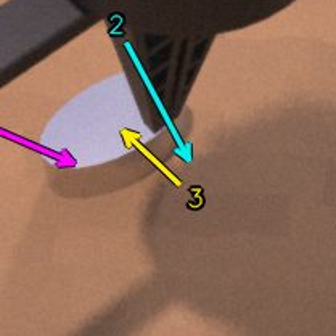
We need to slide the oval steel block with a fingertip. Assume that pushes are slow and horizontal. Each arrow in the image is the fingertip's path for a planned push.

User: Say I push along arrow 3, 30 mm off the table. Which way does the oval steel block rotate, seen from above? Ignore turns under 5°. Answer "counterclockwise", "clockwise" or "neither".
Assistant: neither
